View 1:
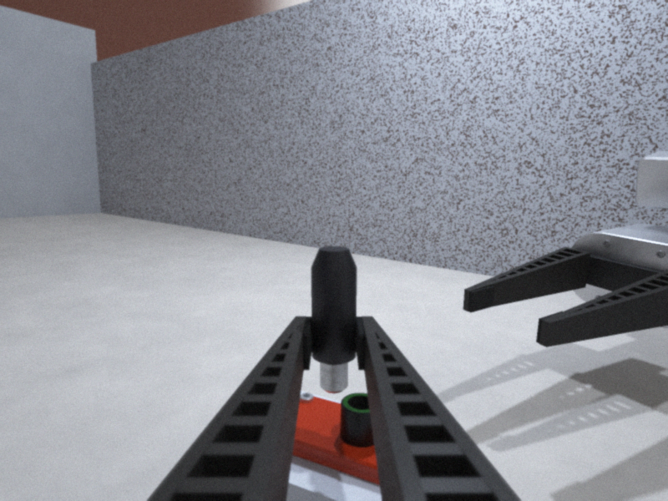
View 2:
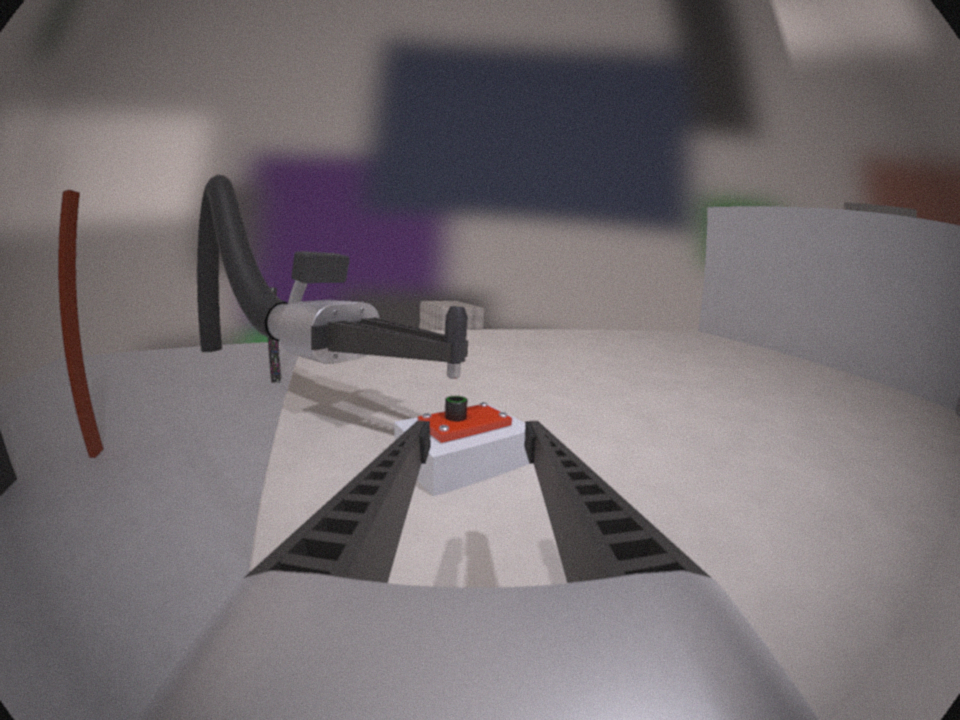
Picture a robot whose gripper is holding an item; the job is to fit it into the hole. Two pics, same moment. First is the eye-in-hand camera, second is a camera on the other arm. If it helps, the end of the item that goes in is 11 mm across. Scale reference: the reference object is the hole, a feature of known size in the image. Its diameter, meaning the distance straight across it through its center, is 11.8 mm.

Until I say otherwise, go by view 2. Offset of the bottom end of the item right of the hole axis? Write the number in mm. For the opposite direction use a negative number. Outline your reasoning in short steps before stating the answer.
Bottom at (453, 377), hole at (456, 399)
Gap along the axis ≈ 11.8 mm
Pushed straight in, it lands at (452, 392)
Its miss has a component of 3.8 px left
Scale that way ≈ 1.3 px/mm
Offset = 3.8 / 1.3 = 2.9 mm
Answer: -2.9

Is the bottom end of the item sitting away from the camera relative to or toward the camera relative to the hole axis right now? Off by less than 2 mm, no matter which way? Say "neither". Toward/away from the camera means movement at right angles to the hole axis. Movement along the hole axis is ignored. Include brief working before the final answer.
View 2: bottom at (453, 377), hole at (456, 399)
View 1: bottom at (333, 388), hole at (361, 402)
Let g be the gap along the axis, d the offset away from view 2's camera, and s the offset to the right in view 2
s ≈ -2.9 mm
In view 2 it looks 16.4 mm out along the axis: 0.94 g + 0.34 d = 16.4
In view 1 it looks -10.9 mm across the axis (right is positive): -0.8 d - 0.6 s = -10.9
Solving: g = 11.7 mm, d = 15.8 mm
Answer: Away

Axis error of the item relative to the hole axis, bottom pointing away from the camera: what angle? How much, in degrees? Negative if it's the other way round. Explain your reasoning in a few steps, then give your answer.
If it were straight, the item would be seen about 74° from end-on
It's seen about 75° from end-on
Its back end leans 75 - 74 = 1° away from the camera, so its bottom points toward the camera
Answer: -1

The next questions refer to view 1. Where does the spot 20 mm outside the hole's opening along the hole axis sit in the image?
(363, 357)

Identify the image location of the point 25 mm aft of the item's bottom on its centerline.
(333, 327)

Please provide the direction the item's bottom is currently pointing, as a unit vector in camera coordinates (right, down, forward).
[0.00, 0.98, 0.18]

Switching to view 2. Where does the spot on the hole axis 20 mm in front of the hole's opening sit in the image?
(457, 373)

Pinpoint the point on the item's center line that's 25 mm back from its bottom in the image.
(455, 346)

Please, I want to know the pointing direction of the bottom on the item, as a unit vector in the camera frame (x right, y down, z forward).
[-0.07, 0.97, 0.23]

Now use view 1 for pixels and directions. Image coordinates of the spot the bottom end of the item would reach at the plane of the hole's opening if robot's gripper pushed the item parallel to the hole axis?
(333, 416)

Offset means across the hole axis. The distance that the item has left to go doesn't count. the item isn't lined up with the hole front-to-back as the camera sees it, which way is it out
forward, toward the camera

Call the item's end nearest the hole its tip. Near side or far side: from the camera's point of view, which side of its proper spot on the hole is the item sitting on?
Near side
